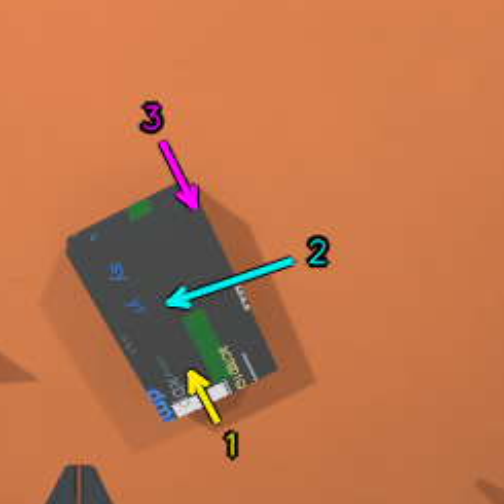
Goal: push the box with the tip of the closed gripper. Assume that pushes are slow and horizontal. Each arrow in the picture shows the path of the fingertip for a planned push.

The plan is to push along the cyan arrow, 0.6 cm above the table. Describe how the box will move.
It slides along with almost no turn.
